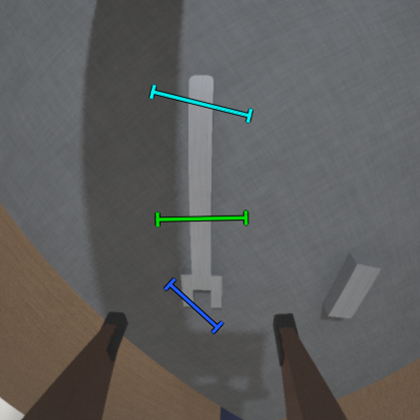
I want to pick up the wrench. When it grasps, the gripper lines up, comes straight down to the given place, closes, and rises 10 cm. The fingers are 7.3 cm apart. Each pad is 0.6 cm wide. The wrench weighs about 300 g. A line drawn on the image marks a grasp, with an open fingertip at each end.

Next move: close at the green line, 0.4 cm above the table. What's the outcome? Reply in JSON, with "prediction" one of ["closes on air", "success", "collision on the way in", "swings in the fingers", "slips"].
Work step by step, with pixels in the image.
Open fingertips: [157, 219] and [245, 217]
Way in: clear.
The fingers overlap it by 0.6 cm from their tips.
Width at the pads: 1.6 cm
Once gripped, the pads press on it head-on.
Weight: about 300 g
Center of mass: [200, 218], 0.1 cm horizontally from the middle of where it's gripped
The pads can hold that.
Answer: {"prediction": "success"}
